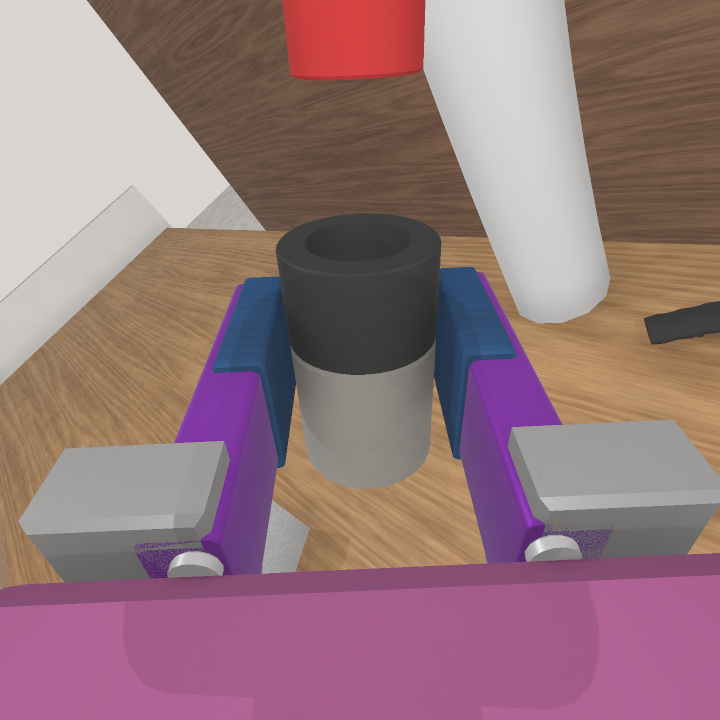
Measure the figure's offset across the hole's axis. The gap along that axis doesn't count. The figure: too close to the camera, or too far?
Too close
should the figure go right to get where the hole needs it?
no
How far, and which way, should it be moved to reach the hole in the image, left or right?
1.1 mm left
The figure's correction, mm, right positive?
-1.1 mm
